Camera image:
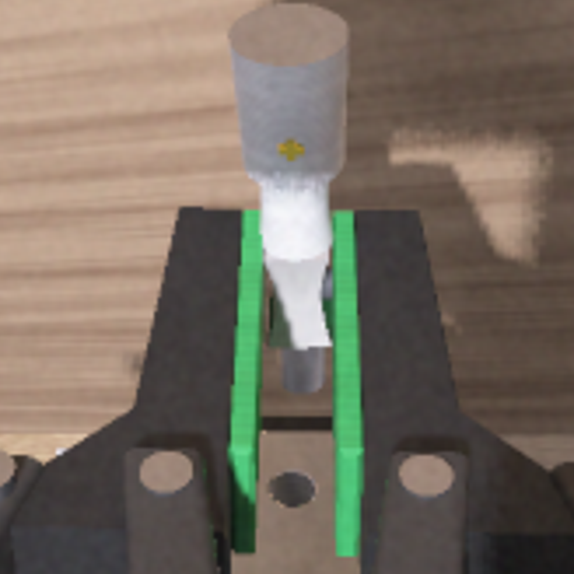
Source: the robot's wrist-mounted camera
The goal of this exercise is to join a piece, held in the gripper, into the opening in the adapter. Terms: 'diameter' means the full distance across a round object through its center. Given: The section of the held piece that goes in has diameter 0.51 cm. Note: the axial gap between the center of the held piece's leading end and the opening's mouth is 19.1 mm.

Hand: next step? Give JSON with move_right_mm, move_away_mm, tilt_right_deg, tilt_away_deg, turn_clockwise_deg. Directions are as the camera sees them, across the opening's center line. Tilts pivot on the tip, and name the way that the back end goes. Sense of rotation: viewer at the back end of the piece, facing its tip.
{"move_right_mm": -1.0, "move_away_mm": 1.3, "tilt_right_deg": 2, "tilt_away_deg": 0, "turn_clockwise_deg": 0}

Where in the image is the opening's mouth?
x=292, y=487

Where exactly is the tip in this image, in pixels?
x=302, y=379

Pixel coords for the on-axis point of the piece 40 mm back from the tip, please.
x=290, y=82

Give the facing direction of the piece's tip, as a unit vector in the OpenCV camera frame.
[0.03, 0.86, 0.51]

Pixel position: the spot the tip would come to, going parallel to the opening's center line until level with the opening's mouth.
x=300, y=496

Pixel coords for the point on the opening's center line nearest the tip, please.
x=293, y=370
